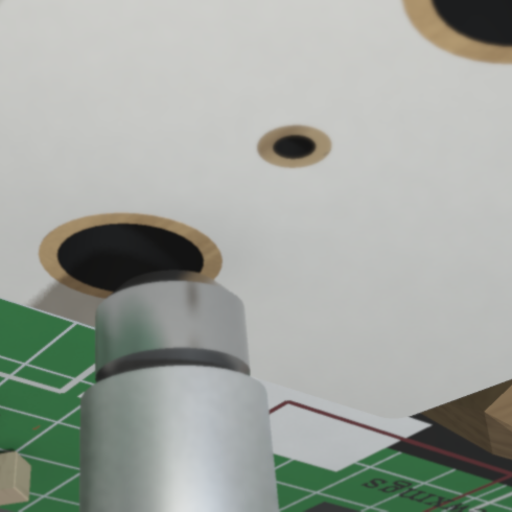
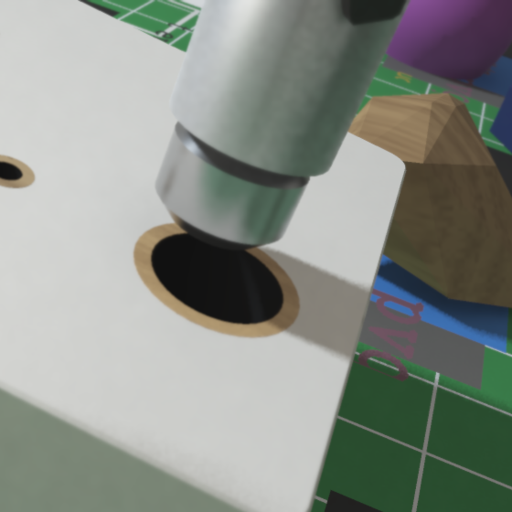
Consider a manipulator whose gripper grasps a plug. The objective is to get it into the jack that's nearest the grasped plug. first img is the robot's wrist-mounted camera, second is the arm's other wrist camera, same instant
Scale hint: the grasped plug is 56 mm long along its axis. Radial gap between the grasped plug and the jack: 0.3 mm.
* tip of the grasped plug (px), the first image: (169, 293)
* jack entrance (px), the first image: (130, 260)
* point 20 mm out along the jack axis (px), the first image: (121, 407)
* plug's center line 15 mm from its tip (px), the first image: (174, 408)
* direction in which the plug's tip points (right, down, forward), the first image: [-0.04, -0.83, 0.56]
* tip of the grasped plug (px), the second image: (213, 222)
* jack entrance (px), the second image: (218, 276)
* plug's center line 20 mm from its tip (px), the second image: (269, 88)
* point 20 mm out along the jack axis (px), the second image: (274, 152)
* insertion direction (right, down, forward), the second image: [-0.34, 0.73, 0.59]
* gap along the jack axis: 5.1 mm
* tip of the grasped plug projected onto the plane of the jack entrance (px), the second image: (201, 252)
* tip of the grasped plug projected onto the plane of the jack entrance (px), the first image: (170, 258)
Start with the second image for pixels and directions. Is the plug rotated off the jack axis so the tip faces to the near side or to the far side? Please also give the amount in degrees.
4° to the near side
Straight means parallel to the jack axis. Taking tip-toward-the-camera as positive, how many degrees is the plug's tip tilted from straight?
4 degrees
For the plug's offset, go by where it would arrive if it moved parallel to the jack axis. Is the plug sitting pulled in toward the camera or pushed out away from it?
Pushed out away from the camera, 4.1 mm.
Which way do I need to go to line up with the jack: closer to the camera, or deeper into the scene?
Closer to the camera.
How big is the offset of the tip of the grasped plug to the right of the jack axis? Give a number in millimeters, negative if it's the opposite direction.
-3.5
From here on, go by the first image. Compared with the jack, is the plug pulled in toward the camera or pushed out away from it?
Pulled in
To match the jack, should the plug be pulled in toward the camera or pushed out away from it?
Pushed out
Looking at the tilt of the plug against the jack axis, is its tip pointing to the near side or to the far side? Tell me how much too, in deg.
1° to the near side
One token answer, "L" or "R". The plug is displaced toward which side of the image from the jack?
R
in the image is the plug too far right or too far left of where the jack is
too far right
